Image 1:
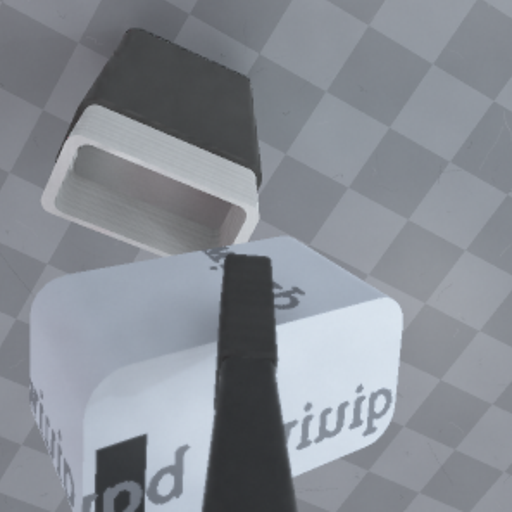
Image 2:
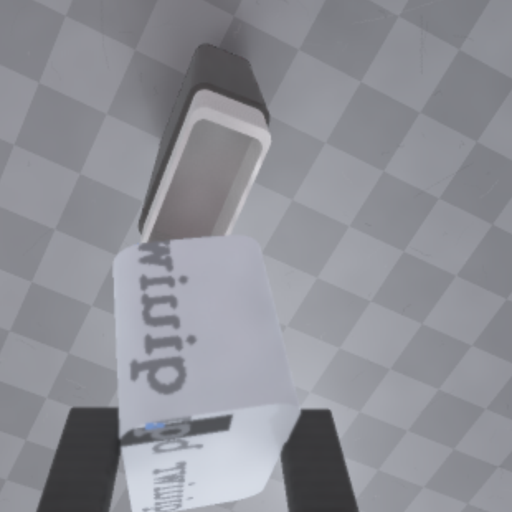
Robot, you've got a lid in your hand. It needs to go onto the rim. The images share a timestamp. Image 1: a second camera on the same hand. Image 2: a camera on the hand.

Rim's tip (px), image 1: (151, 209)
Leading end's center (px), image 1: (180, 320)
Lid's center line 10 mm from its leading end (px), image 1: (203, 345)
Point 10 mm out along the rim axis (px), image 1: (147, 229)
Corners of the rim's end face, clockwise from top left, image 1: (70, 130), (263, 211), (226, 281), (36, 207)
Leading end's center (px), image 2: (184, 314)
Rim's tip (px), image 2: (201, 202)
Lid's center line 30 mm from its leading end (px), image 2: (203, 459)
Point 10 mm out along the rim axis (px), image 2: (200, 217)
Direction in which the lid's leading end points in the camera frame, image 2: [-0.17, -0.73, 0.66]
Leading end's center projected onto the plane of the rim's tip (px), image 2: (190, 234)
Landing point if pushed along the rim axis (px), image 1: (190, 222)
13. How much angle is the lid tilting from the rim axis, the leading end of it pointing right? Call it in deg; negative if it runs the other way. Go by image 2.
-10
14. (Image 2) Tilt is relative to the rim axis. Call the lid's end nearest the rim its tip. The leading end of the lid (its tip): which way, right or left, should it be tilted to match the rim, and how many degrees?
Right, 10°
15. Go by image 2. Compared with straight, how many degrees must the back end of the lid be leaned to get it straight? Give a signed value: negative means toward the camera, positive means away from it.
-28°
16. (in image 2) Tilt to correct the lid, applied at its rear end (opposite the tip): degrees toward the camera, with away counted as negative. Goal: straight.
28°
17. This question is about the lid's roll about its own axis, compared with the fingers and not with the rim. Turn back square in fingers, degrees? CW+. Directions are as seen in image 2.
-2°
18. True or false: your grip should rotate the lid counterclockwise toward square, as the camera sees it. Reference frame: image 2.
True
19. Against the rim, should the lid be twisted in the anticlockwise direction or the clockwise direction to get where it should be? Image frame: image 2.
clockwise
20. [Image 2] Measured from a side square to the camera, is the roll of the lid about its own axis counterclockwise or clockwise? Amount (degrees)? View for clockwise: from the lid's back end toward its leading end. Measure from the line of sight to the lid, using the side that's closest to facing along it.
Clockwise, 5°
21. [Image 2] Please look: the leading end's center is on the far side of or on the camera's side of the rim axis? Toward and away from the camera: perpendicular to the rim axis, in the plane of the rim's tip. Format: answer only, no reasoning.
Far side
